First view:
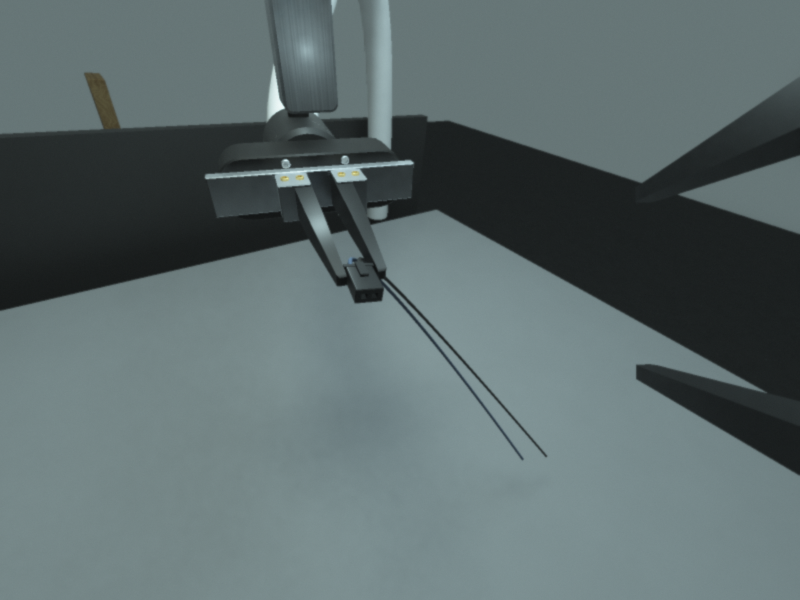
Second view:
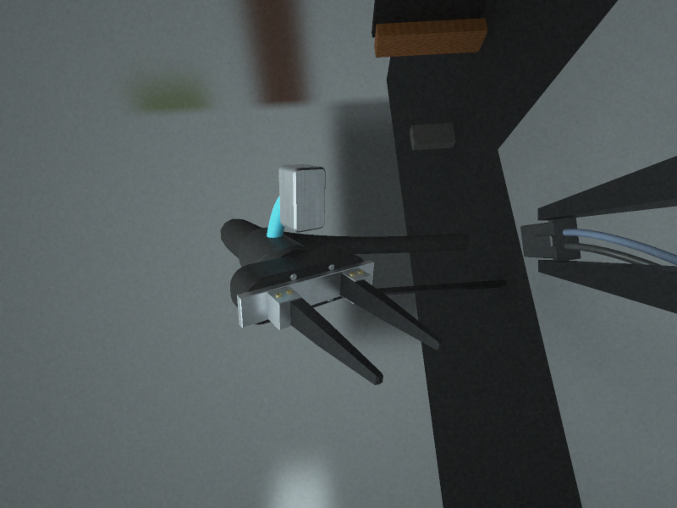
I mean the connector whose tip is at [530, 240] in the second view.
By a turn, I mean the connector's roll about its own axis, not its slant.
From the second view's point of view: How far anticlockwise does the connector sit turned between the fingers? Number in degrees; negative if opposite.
7

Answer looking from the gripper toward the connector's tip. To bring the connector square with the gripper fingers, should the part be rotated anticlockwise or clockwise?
Clockwise

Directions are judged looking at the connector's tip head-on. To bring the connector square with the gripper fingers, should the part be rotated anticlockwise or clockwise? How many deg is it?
7 degrees anticlockwise

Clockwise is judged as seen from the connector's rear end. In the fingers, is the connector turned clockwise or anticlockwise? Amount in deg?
7 degrees anticlockwise
